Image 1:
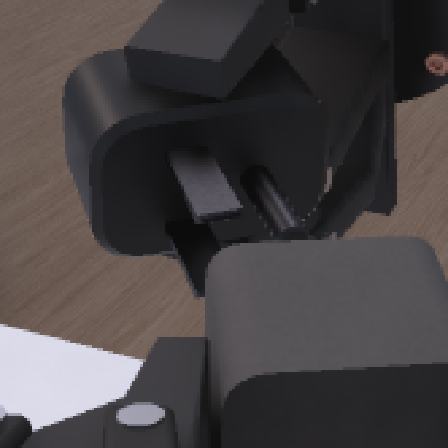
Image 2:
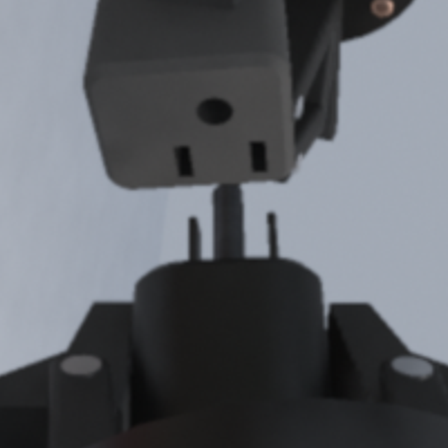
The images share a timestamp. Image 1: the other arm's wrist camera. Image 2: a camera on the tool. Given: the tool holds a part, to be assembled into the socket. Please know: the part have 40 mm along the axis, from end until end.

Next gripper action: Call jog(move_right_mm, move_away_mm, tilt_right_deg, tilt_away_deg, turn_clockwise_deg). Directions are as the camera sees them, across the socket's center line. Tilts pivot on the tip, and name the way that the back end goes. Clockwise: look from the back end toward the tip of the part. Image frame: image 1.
jog(4.6, 2.6, 13, 3, 0)
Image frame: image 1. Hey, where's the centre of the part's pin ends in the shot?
(255, 249)
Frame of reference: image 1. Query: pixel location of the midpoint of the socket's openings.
(303, 309)
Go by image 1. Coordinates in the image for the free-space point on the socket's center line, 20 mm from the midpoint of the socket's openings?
(281, 216)
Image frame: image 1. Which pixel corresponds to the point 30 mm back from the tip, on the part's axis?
(191, 137)
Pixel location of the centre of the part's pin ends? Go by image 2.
(230, 207)
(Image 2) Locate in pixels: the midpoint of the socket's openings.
(218, 137)
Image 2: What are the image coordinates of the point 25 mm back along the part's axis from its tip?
(235, 362)
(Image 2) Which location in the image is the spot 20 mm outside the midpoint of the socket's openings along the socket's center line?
(217, 232)
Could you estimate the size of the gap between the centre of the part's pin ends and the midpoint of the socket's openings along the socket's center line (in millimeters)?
10.9 mm
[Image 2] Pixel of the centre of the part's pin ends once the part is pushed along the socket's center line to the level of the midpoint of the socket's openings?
(230, 158)
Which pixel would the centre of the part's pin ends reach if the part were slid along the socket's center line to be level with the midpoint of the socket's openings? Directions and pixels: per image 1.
(265, 301)
